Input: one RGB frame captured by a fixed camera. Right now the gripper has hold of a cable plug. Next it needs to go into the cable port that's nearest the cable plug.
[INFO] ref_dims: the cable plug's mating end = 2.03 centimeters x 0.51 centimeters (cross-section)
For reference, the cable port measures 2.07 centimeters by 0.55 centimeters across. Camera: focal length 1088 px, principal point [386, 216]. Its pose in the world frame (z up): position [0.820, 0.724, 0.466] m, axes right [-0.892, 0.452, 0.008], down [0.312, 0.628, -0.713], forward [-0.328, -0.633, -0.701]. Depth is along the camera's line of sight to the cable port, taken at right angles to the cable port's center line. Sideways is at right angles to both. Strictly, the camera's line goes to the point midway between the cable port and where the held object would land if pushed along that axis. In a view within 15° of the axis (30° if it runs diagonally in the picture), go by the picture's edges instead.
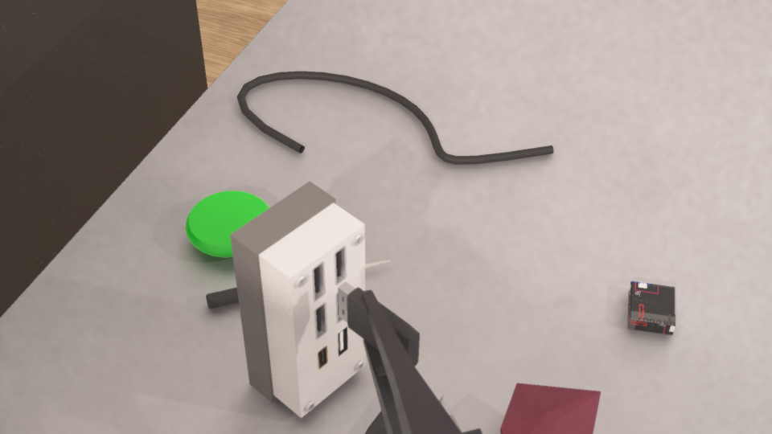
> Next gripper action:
It's lined up and straight, so guide it straight in.
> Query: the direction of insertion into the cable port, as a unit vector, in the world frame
[0.33, -0.94, 0.00]
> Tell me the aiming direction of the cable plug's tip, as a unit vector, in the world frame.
[0.33, -0.94, 0.00]
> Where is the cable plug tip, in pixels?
[341, 298]
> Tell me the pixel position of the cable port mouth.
[318, 281]
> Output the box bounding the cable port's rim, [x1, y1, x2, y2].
[313, 263, 323, 299]
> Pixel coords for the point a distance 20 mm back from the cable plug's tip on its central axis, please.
[373, 322]
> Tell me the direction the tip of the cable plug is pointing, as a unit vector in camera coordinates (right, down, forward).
[-0.72, -0.49, 0.48]
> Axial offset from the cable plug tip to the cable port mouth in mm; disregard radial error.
15 mm
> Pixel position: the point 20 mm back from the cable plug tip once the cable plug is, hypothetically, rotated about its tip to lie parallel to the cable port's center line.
[373, 322]
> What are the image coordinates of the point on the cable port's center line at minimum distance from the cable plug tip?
[341, 298]
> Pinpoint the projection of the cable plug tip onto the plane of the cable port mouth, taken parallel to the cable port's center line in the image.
[318, 281]
